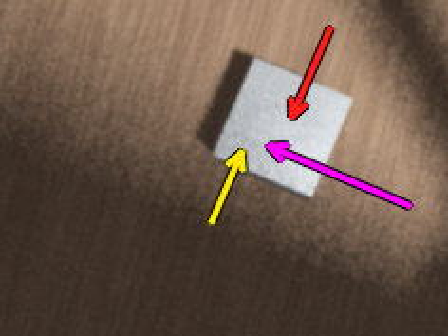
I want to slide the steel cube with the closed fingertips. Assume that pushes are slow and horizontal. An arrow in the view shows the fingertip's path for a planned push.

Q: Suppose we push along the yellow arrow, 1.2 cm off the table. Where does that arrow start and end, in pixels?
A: From (211, 221) to (241, 152)

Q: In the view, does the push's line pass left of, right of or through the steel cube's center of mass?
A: Left of it

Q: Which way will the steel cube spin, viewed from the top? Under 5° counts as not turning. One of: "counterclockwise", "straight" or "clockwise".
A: clockwise
